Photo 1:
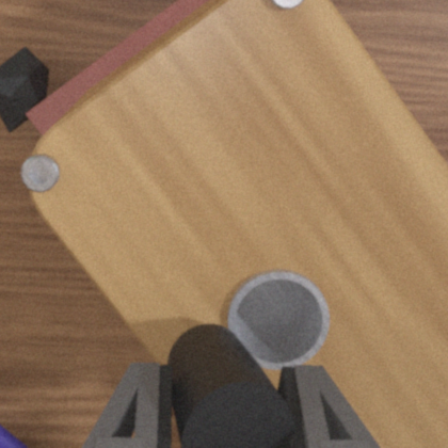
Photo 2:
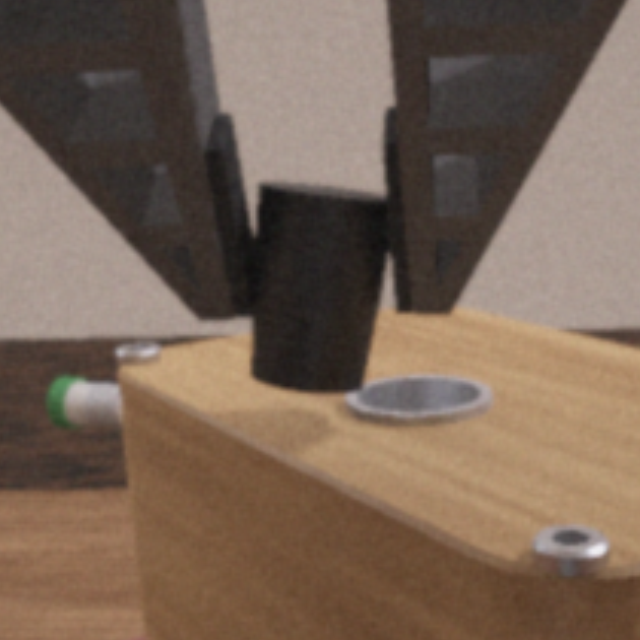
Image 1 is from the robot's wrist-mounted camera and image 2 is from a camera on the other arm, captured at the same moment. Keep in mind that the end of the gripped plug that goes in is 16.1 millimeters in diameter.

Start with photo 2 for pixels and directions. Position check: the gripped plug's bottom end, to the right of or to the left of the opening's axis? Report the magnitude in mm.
14.1 mm left

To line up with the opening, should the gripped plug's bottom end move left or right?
right

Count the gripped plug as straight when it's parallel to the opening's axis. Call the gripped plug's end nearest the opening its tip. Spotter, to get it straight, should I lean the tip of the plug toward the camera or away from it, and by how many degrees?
Away from the camera, 2°

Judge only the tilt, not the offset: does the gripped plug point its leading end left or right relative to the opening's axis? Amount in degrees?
9 degrees left

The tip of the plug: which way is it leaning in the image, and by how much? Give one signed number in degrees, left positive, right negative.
9°

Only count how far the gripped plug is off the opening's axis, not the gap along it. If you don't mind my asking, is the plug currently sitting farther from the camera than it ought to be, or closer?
closer
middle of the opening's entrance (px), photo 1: x=279, y=321
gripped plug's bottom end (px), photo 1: x=206, y=362
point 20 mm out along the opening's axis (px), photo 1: x=298, y=382
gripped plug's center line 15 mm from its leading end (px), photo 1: x=225, y=407
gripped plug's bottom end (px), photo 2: x=307, y=380
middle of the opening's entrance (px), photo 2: x=418, y=394
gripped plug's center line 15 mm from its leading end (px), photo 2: x=320, y=261
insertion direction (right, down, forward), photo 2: [0.04, 0.97, 0.25]
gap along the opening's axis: 3.8 mm
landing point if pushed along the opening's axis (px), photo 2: x=308, y=409
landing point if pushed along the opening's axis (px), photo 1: x=205, y=351
